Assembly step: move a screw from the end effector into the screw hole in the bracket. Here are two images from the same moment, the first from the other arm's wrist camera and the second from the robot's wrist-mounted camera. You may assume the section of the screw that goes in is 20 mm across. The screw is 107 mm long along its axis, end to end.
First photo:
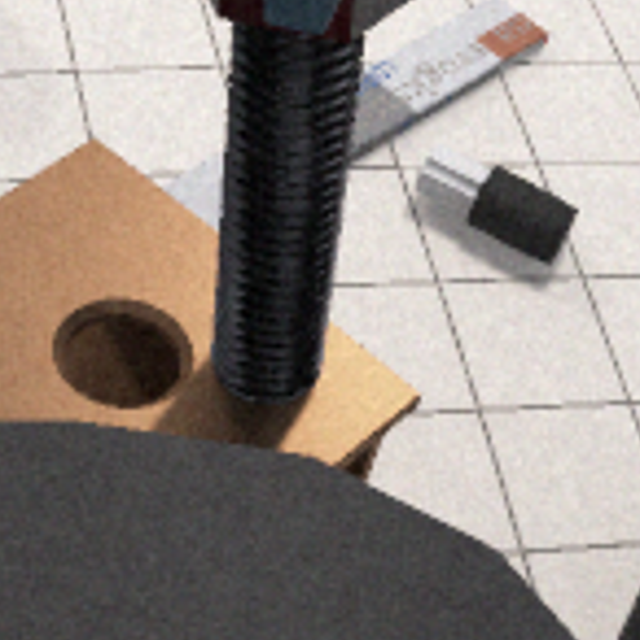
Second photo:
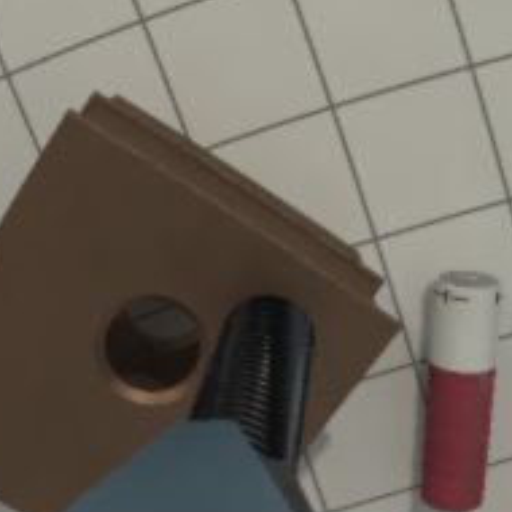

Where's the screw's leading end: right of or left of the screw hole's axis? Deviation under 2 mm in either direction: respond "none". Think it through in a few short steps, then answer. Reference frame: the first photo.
Tip at [266, 364], screw hole at [123, 352]
Gap along the axis ≈ 1.0 mm
Pushed straight in, it lands at [265, 367]
Its miss has a component of 142.1 px right
Scale that way ≈ 5.7 px/mm
Offset = 142.1 / 5.7 = 24.9 mm
Final answer: right
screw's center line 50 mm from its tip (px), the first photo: [286, 162]
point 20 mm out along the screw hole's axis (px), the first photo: [134, 278]
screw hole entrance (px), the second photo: [151, 350]
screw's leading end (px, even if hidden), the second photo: [268, 336]
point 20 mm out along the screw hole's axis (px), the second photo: [141, 385]
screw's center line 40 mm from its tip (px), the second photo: [249, 411]
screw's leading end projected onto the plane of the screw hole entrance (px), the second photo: [268, 335]
